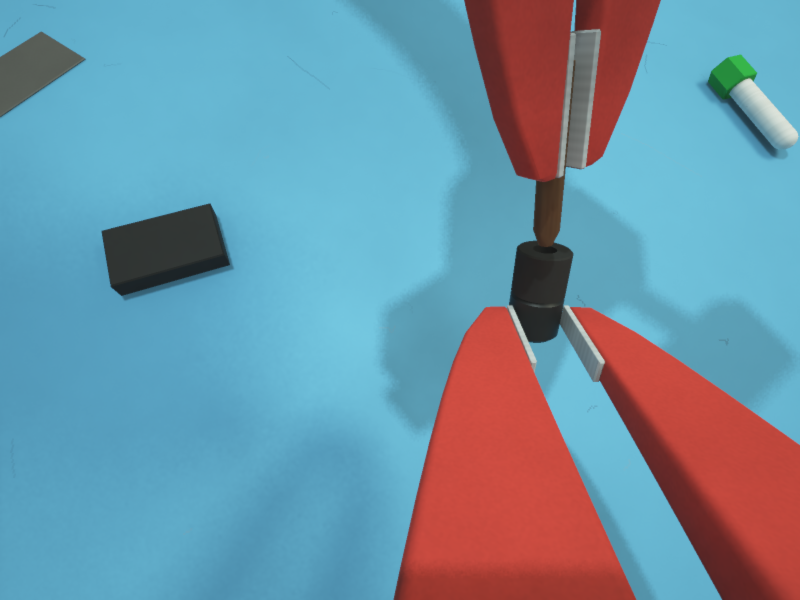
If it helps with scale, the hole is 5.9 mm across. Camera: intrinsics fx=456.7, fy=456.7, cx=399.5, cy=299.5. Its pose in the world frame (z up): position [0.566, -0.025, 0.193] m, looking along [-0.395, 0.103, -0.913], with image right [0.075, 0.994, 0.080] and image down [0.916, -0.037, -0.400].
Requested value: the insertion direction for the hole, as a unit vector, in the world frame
[0.64, 0.00, -0.77]
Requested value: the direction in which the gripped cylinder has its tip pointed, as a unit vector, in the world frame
[0.59, 0.11, -0.80]
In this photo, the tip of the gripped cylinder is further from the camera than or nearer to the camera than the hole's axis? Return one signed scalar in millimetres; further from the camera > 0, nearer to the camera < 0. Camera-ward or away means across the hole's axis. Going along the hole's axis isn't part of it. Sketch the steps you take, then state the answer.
Tip at (545, 243), hole at (544, 249)
Gap along the axis ≈ 5.3 mm
Pushed straight in, it lands at (541, 265)
Its miss has a component of 16.6 px nearer to the camera
Scale that way ≈ 1.46 px/mm
Offset = 16.6 / 1.46 = 11.4 mm
Answer: -11.4
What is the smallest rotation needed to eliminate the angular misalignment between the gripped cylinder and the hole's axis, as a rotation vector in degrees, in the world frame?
[-5, -3, -4]
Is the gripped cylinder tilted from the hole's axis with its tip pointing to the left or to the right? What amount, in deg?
right, 5°
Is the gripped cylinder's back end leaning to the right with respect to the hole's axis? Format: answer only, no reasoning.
no
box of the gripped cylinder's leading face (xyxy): [538, 241, 552, 246]
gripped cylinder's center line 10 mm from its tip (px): (548, 200)
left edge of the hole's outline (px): (532, 247)
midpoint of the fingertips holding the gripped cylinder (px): (560, 170)
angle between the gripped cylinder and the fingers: 0°
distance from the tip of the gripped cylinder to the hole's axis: 11.4 mm
